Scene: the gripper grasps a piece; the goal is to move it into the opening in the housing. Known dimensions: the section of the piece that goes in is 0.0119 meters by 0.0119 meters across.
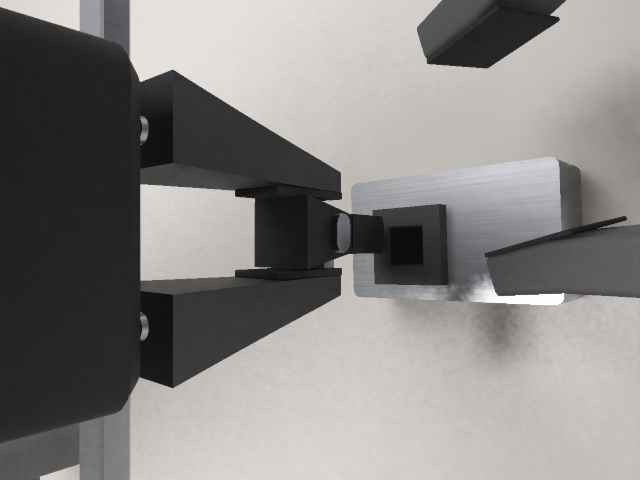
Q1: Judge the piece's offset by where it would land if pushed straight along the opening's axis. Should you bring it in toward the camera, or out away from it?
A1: In toward the camera

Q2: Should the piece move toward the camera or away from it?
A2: toward

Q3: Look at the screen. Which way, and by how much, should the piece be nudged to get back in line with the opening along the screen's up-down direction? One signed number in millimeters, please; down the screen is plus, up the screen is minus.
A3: +3.5 mm

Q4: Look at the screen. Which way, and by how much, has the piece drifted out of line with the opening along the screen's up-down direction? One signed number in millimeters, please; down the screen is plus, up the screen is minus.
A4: -3.5 mm

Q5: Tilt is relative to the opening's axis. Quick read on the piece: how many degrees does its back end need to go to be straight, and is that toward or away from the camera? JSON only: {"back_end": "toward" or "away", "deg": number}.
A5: {"back_end": "away", "deg": 3}
